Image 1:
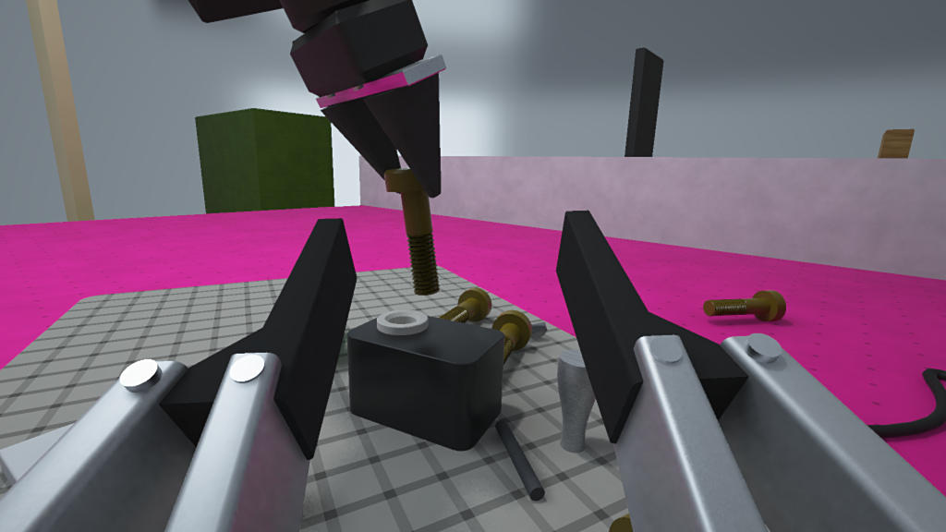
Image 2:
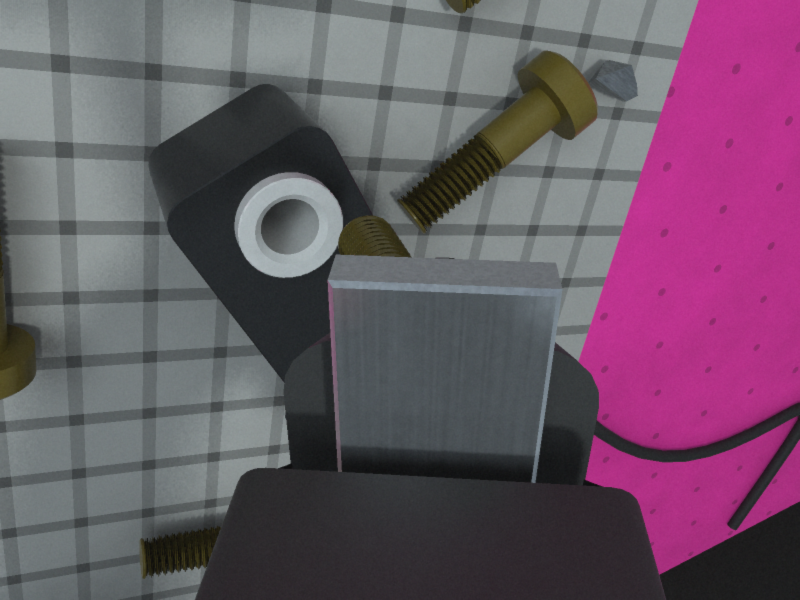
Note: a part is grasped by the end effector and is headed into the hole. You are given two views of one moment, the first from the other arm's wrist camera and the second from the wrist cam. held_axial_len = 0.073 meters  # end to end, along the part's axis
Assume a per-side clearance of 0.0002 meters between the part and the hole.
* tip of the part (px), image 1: (427, 291)
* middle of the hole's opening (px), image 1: (402, 317)
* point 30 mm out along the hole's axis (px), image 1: (402, 267)
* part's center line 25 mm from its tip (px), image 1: (421, 251)
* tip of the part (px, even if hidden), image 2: (366, 242)
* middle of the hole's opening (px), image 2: (292, 230)
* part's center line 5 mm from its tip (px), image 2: (370, 249)
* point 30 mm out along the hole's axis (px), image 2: (325, 279)
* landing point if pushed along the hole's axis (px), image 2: (349, 222)
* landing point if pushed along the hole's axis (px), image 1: (427, 312)
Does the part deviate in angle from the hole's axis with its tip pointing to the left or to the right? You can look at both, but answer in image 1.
right
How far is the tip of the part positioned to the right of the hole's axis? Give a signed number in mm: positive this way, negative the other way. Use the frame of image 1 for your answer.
14
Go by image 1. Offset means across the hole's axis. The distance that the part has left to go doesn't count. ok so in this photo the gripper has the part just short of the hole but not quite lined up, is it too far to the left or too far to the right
too far to the right
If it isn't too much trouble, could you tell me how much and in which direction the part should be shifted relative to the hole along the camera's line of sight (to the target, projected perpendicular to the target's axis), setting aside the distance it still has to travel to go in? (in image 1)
8 mm toward the camera
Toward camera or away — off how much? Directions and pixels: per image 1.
8 mm away from the camera.
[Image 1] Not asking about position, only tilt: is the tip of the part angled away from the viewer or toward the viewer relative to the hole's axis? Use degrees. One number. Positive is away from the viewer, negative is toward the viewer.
1.9
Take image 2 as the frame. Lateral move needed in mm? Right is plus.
-16 mm
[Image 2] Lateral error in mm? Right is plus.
16 mm
